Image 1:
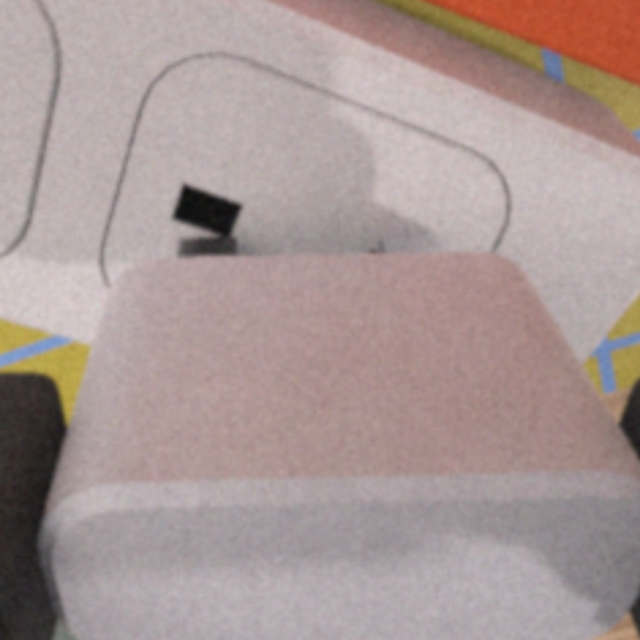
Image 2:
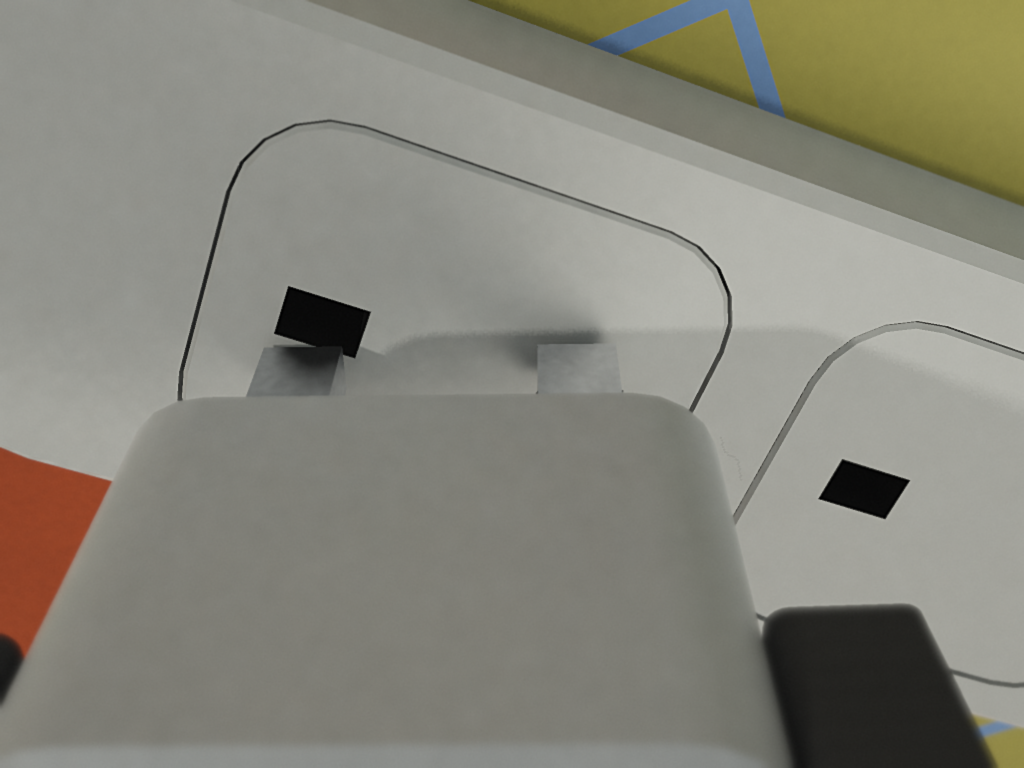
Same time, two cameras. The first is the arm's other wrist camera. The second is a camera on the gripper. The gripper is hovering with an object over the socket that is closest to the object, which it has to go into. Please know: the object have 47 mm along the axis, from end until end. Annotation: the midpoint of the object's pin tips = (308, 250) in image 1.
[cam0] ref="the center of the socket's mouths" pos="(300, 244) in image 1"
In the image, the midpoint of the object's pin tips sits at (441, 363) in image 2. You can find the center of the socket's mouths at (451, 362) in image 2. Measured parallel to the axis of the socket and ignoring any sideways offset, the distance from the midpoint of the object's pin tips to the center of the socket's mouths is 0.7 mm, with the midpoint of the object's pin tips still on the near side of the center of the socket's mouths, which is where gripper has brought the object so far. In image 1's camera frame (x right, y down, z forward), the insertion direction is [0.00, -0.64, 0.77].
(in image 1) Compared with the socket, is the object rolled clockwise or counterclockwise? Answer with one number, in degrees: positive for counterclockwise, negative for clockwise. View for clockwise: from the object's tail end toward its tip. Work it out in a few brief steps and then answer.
Across its tip, its midline runs from (181, 252) to (433, 248)
Matched to the socket, that would run from (186, 208) to (420, 288)
So it's rolled about 21° counterclockwise
Answer: +21

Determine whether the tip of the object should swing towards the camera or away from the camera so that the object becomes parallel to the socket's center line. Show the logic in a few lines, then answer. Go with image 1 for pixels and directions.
Tip at (308, 250)
30 mm back along its center line: (331, 417)
If it were straight, that would be at (317, 431)
The difference has a component of 12.4 px towards the camera
At about 9.05 px/mm, that's 12.4 / 9.05 = 1.4 mm
Its tail end leans asin(1.4 / 30) = 3° that way, so its tip points away from the camera
Answer: Towards

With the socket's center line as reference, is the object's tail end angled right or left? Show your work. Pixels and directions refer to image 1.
Tip at (308, 250)
30 mm back along its center line: (331, 417)
If it were straight, that would be at (317, 431)
The difference has a component of 13.9 px right
At about 12.19 px/mm, that's 13.9 / 12.19 = 1.1 mm
Its tail end leans asin(1.1 / 30) = 2° that way, so its tip points left
Answer: Right

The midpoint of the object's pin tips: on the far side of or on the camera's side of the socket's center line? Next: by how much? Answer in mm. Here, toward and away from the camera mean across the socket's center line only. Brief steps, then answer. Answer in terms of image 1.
Image 1: tip at (308, 250), socket at (300, 244)
Image 2: tip at (441, 363), socket at (451, 362)
Let g be the gap along the axis, d the offset away from image 1's camera, and s the offset to the right in image 1
s ≈ 0.8 mm
In image 1 it looks 0.7 mm out along the axis: 0.48 g + 0.87 d - 0.01 s = 0.7
In image 2 it looks 0.1 mm out along the axis: 0.48 g - 0.87 d + 0.12 s = 0.1
Solving: g = 0.7 mm, d = 0.4 mm
Answer: 0.4 mm to the far side

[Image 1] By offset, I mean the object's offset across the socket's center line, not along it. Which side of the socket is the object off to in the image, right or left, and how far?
Right, 0.8 mm

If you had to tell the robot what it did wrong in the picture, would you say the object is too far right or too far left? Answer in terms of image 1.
I'd say it's too far right.

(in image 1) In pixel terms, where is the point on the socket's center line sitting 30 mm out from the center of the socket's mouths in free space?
(307, 422)

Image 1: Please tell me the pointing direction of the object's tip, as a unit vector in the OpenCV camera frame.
[-0.04, -0.60, 0.80]

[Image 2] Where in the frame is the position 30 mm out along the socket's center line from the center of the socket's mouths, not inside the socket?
(442, 602)

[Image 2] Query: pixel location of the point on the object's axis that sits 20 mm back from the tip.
(423, 519)

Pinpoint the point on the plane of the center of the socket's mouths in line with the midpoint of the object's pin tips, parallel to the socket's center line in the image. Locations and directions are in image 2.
(441, 359)

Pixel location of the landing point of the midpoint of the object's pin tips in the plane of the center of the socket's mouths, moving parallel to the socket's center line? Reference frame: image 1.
(307, 247)

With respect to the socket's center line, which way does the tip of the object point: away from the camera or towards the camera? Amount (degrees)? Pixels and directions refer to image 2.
3 deg towards

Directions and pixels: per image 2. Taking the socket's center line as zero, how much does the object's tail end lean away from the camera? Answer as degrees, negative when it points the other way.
+3
